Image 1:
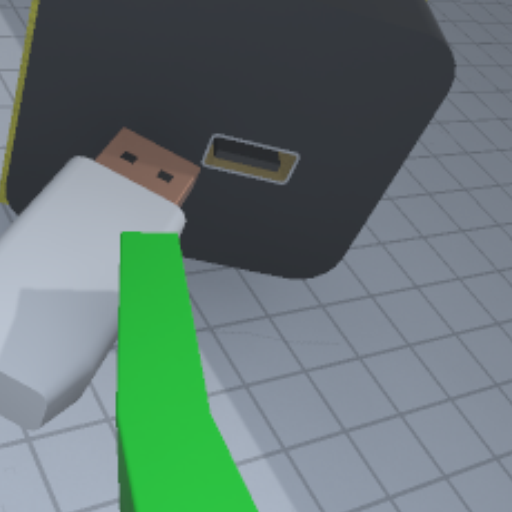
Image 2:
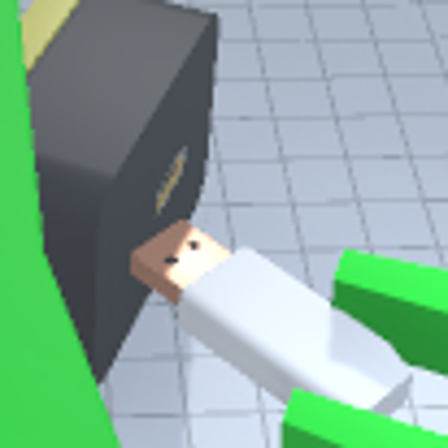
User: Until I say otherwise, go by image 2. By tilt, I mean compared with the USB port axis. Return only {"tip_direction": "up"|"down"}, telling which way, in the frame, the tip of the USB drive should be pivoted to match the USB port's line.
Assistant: {"tip_direction": "down"}

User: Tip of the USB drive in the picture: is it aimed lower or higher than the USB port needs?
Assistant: higher

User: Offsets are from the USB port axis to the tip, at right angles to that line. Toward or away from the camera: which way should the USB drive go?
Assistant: Away from the camera

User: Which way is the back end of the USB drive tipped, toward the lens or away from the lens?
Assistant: Toward the lens

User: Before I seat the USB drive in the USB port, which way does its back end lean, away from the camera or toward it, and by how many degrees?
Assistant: Toward the camera, by 16 degrees.

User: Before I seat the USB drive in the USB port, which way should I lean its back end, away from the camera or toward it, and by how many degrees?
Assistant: Away from the camera, by 16 degrees.

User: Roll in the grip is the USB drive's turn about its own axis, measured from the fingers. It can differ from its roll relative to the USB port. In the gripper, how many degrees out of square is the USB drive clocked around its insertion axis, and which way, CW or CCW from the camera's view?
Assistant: 18° CW

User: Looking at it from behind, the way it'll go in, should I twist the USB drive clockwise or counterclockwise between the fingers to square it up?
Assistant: counterclockwise

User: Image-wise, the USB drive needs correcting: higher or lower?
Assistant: Higher

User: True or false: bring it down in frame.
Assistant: False

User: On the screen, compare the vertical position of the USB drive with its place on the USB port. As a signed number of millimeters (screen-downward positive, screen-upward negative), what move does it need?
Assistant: -11 mm
